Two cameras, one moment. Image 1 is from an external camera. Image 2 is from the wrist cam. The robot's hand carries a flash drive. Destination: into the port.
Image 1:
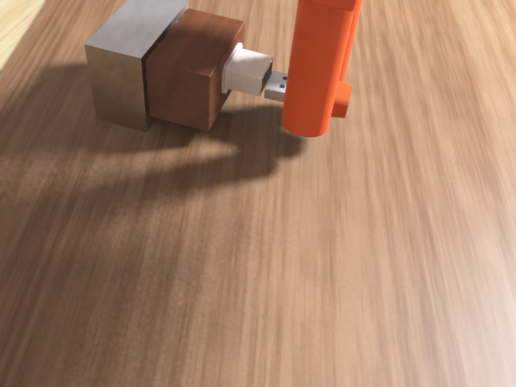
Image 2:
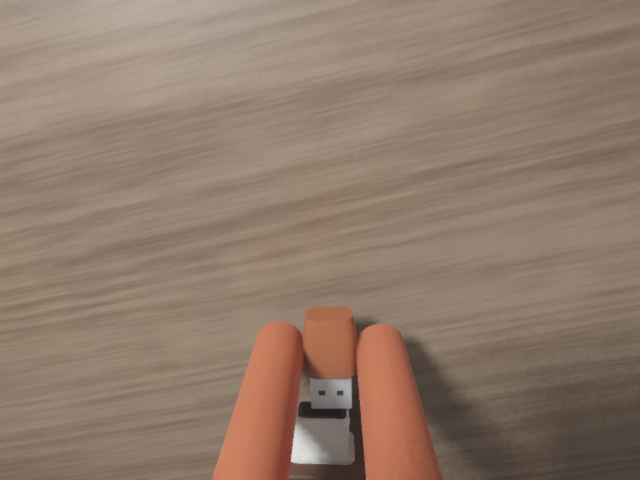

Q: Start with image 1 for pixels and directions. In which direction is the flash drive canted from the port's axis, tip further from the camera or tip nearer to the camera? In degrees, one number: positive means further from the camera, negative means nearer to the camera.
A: -2
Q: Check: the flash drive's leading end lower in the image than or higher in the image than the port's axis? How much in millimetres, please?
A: 2.6 mm lower
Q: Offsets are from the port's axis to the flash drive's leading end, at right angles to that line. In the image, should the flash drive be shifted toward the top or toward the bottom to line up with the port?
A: Toward the top
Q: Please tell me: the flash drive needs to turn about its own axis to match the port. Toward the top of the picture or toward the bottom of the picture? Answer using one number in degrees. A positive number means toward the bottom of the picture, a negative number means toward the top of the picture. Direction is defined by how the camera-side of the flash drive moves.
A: 0
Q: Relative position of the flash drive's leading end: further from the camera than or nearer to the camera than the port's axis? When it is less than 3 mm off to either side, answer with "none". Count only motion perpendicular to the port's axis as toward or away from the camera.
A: none
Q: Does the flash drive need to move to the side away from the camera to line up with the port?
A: Yes
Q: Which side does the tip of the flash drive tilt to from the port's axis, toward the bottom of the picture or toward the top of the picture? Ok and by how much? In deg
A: 1° down
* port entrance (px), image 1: (266, 76)
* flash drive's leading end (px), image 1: (268, 84)
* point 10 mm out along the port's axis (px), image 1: (292, 82)
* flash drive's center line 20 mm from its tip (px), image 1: (321, 95)
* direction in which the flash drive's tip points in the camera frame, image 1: [-0.97, -0.23, 0.11]
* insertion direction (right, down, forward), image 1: [-0.95, -0.26, 0.14]
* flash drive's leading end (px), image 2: (331, 403)
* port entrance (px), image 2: (322, 410)
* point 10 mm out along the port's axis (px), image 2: (322, 381)
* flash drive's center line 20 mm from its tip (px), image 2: (329, 345)
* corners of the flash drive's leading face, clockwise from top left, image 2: (312, 398), (351, 398), (352, 408), (311, 409)
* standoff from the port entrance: 1.4 mm
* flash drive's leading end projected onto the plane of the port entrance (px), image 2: (331, 407)
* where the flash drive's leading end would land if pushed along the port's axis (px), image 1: (264, 83)
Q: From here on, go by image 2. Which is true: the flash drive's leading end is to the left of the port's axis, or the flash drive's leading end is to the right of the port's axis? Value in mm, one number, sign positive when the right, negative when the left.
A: 2.7
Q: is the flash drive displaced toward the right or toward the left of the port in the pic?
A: toward the right
